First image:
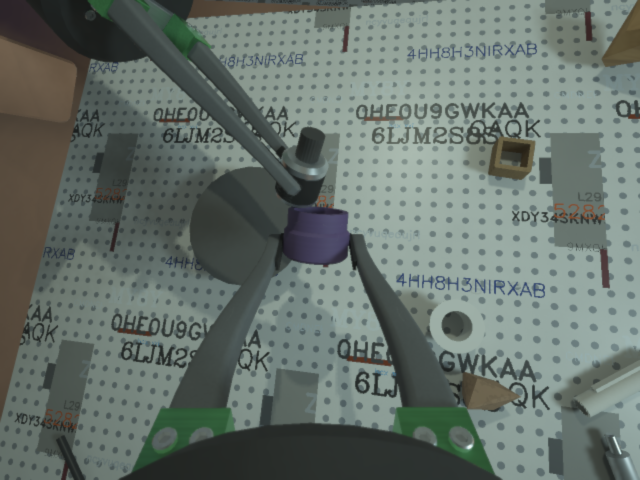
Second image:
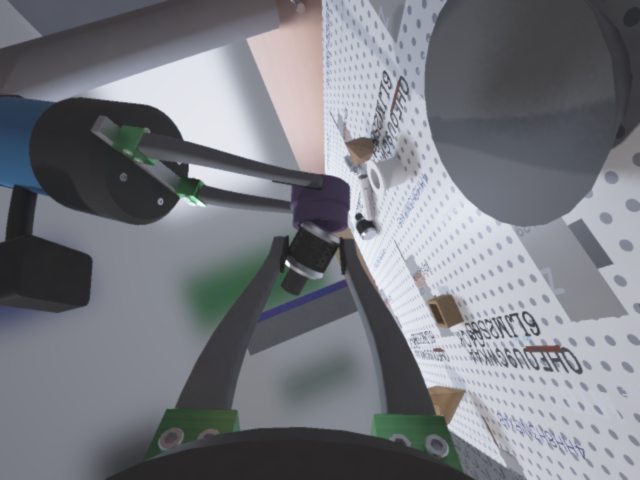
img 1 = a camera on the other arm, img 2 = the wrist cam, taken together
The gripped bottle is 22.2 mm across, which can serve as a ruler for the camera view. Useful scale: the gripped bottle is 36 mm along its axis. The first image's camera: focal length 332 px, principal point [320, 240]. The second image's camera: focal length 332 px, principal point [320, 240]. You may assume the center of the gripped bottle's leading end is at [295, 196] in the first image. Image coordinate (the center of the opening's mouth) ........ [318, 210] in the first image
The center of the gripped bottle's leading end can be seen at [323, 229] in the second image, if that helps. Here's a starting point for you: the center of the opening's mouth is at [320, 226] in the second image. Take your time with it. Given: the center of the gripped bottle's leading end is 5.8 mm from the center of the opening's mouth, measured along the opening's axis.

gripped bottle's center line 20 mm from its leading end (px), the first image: [304, 163]
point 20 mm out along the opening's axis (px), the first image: [321, 169]
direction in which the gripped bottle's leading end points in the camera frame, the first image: [-0.27, 0.67, 0.69]
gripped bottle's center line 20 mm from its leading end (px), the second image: [304, 263]
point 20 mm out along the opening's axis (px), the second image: [319, 261]
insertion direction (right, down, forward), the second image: [0.02, -0.96, 0.27]
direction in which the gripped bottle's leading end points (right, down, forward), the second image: [0.49, -0.87, -0.09]
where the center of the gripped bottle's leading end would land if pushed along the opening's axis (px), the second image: [323, 218]
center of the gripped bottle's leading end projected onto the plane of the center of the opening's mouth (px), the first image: [294, 207]
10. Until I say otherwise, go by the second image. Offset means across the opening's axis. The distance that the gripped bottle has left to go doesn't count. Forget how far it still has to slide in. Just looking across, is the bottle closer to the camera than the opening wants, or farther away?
closer
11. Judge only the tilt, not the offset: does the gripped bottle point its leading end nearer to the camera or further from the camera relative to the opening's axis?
nearer
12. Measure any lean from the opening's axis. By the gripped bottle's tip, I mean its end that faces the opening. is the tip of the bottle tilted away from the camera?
no
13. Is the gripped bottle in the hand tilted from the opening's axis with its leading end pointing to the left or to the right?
right
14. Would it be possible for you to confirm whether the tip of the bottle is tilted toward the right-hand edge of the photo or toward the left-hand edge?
It is tilted toward the right-hand edge.
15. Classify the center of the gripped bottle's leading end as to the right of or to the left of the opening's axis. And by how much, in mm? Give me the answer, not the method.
right, 1.8 mm
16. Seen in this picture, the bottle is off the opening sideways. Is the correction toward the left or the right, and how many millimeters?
Toward the left, 1.8 mm
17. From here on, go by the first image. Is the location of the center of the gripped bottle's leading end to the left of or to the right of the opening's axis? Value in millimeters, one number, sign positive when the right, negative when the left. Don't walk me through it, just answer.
-12.1
